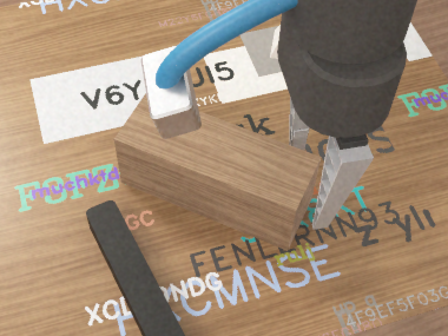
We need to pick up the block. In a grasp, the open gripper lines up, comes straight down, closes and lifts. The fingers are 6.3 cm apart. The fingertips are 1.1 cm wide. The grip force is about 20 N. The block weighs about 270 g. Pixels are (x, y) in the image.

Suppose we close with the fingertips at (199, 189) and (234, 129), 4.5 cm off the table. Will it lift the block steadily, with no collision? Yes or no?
Yes
